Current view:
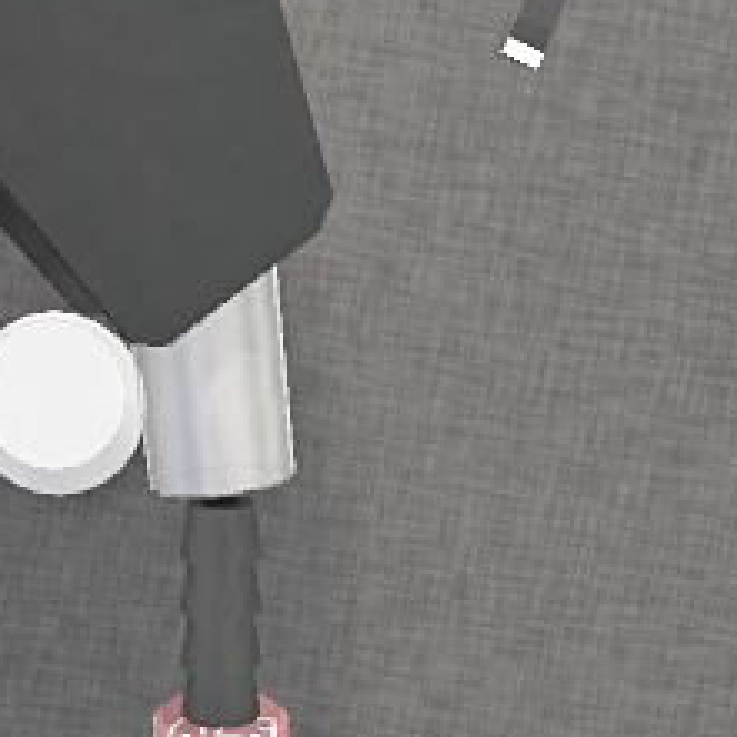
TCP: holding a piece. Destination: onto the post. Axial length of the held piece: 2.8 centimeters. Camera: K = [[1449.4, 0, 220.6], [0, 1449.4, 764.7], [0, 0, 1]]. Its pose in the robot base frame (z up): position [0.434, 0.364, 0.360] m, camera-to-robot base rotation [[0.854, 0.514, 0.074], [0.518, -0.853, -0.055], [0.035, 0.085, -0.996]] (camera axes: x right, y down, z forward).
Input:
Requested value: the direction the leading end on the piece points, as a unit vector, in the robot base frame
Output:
[0.59, -0.74, -0.33]
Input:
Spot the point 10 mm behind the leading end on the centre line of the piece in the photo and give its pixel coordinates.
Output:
(207, 349)
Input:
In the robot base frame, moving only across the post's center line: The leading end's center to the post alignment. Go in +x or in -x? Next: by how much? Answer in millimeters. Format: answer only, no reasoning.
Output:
1.0 mm -x
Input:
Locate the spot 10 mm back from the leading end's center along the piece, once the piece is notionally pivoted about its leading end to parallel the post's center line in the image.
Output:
(222, 349)
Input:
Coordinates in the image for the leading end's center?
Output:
(222, 480)
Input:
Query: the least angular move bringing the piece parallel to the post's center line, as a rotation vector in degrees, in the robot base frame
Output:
[1, 3, -6]
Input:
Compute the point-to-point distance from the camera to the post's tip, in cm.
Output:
12.1 cm
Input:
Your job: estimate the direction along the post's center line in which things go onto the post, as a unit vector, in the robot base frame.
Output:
[0.49, -0.79, -0.37]
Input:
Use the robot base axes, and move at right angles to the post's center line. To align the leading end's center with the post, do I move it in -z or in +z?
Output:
-z
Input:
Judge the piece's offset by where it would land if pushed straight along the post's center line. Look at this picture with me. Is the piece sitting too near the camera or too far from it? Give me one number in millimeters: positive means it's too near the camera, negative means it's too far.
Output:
+5.2 mm
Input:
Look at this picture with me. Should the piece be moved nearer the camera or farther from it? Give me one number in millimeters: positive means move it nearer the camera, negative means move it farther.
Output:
-5.2 mm
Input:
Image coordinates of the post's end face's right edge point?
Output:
(254, 501)
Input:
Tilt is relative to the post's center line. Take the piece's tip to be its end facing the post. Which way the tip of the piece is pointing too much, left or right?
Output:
It points too much to the right.
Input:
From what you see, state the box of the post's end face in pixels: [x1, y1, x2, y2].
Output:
[188, 491, 254, 510]
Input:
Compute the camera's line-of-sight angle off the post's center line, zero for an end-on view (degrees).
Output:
74
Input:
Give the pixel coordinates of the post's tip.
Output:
(221, 501)
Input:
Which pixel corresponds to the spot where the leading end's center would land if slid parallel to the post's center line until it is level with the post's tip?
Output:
(222, 519)
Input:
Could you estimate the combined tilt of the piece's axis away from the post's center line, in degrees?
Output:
7
